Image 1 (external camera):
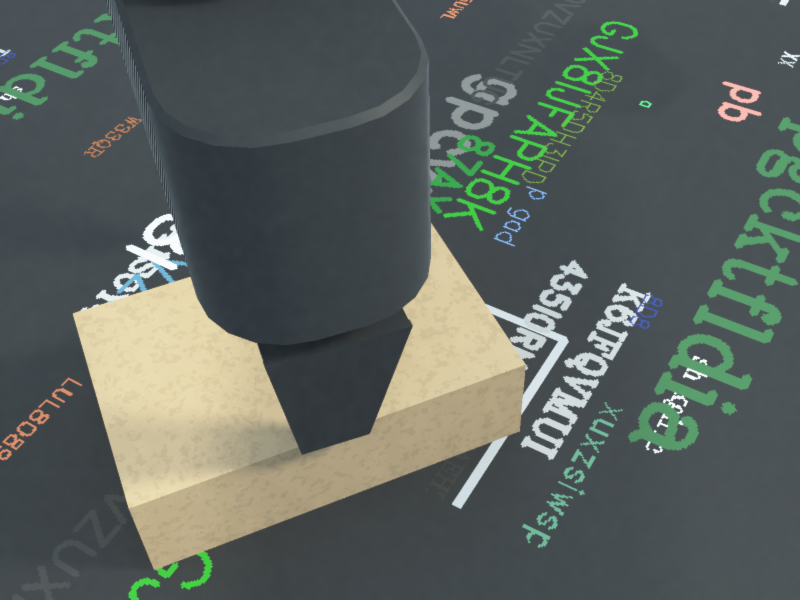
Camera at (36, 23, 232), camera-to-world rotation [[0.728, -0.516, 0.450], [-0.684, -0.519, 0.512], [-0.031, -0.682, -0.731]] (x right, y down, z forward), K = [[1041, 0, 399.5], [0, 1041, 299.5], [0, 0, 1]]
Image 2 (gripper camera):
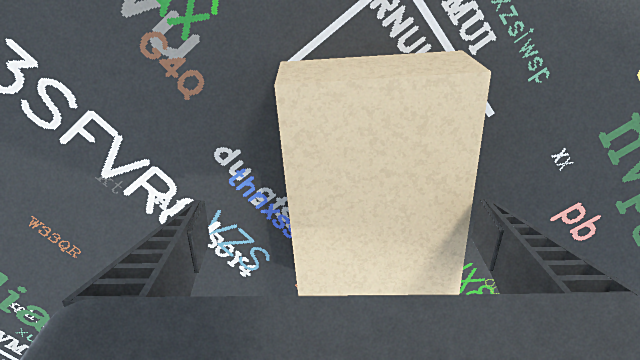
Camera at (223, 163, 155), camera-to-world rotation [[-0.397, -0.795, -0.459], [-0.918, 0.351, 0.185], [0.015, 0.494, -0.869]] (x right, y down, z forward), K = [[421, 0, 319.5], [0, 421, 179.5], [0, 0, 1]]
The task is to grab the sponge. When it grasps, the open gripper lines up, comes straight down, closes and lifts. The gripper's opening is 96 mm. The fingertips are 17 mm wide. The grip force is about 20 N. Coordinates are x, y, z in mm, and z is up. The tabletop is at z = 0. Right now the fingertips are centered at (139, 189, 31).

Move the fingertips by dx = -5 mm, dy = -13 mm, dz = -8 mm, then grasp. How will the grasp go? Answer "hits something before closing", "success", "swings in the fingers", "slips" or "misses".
success
